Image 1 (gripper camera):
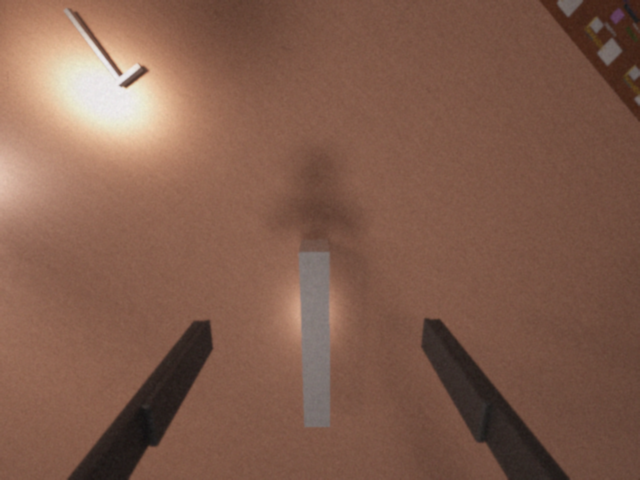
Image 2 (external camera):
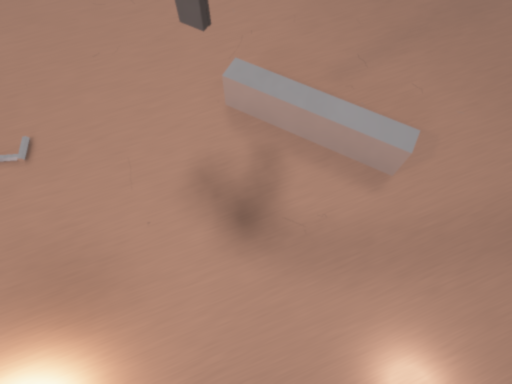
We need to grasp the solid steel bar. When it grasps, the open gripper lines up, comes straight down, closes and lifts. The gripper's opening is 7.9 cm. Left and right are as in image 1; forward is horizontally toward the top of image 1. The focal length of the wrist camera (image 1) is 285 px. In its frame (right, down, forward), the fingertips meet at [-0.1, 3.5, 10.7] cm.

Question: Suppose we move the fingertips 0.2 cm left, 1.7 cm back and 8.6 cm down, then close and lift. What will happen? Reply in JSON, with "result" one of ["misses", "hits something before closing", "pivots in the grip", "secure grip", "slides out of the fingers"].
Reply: {"result": "secure grip"}

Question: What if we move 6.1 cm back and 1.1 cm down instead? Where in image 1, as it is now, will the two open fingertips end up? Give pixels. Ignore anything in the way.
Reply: [233, 435] and [401, 433]

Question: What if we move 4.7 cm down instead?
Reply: [243, 284] and [390, 283]
